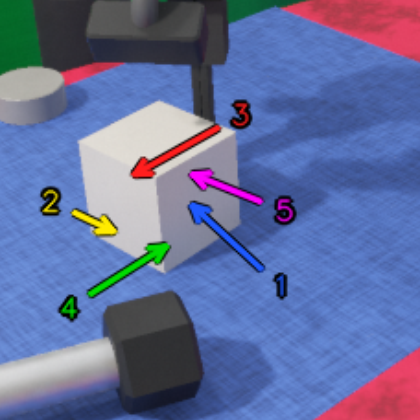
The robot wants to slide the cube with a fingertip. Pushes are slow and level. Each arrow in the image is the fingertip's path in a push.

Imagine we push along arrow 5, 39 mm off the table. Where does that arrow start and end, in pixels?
From [259, 201] to [193, 174]

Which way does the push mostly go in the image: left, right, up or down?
left

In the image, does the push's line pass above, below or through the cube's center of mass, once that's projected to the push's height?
Above it

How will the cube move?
It slides, and turns counterclockwise by about 15° (seen from above).
